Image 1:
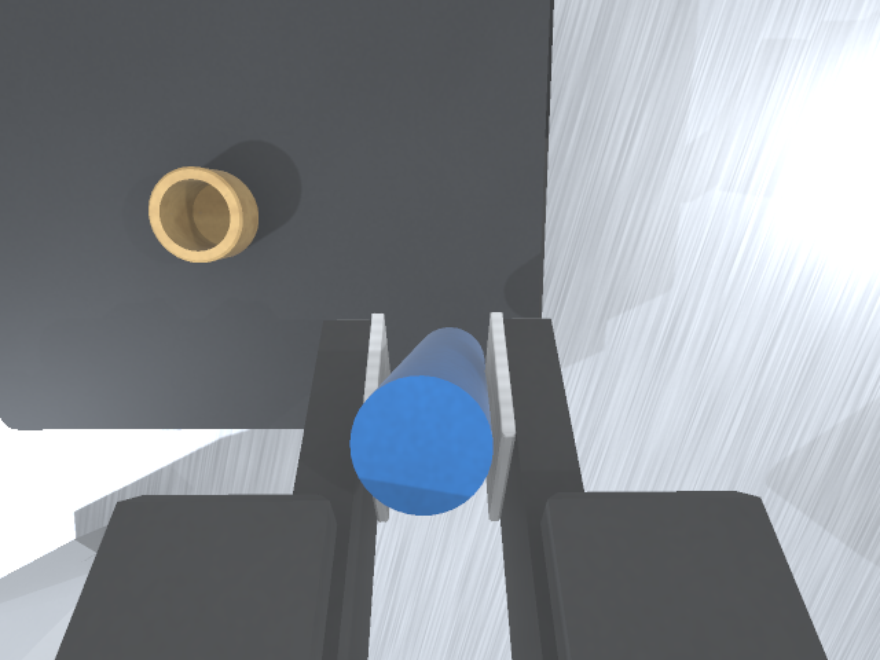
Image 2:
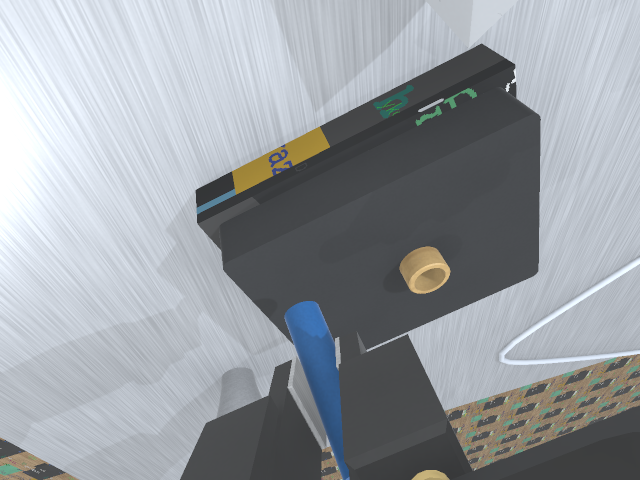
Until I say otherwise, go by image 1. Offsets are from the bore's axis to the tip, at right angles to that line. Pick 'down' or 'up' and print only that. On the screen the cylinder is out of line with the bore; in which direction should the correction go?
up
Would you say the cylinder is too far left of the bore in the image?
No
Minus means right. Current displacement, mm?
-38 mm
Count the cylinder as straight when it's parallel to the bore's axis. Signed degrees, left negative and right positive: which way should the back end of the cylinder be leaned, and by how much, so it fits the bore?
+4°
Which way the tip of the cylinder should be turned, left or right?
It should be turned to the left.
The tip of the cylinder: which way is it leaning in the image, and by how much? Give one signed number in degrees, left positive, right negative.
-4°
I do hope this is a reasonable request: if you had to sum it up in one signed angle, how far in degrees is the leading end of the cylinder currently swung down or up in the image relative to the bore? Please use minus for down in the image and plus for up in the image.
-8°
